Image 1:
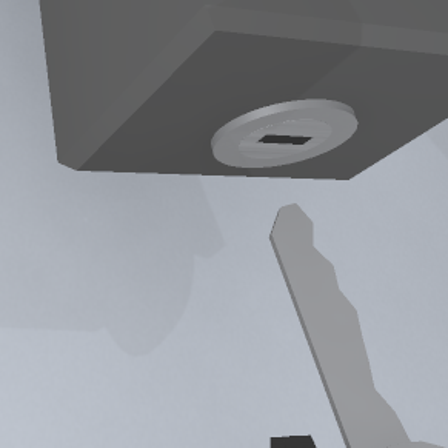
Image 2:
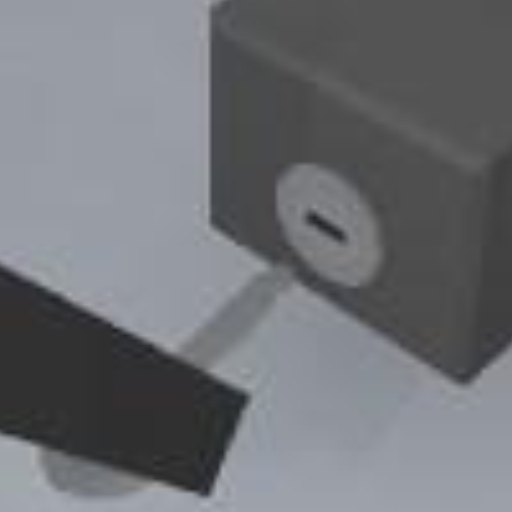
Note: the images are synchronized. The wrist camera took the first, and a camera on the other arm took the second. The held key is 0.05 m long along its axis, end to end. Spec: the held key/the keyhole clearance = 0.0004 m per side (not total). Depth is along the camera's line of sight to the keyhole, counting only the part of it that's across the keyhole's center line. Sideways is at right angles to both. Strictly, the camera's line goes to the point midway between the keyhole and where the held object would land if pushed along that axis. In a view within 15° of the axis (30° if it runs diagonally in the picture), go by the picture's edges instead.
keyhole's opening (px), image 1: (284, 139)
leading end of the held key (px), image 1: (287, 206)
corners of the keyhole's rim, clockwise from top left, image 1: (255, 142), (266, 134), (313, 136), (302, 144)
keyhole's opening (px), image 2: (326, 227)
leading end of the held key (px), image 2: (287, 270)
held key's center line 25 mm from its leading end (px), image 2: (187, 371)
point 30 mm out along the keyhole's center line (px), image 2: (187, 333)
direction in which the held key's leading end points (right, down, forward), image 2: [0.54, -0.47, 0.70]
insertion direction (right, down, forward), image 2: [0.64, -0.42, 0.64]
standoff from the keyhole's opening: 8.4 mm
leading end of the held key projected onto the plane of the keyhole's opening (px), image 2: (324, 242)
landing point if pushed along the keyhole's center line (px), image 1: (270, 148)

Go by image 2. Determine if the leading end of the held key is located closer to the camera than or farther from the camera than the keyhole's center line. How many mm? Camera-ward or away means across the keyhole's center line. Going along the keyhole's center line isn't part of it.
2.8 mm farther

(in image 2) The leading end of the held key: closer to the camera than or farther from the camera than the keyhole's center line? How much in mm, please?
2.8 mm farther

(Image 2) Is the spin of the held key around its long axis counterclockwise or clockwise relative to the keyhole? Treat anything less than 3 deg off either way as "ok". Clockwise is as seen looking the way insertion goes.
counterclockwise

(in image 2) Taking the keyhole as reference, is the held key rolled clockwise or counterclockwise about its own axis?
counterclockwise

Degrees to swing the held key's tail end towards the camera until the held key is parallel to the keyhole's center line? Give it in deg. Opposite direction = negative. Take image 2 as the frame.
-4

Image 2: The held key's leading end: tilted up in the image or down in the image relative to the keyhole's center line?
up

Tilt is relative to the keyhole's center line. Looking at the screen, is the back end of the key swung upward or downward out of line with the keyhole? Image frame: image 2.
downward

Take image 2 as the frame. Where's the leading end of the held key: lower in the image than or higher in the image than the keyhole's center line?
lower

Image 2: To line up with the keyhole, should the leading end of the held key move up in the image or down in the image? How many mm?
1.7 mm up

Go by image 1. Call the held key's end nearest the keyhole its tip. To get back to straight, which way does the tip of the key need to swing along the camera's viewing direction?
Away from the camera

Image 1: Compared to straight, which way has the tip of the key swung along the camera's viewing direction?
Toward the camera
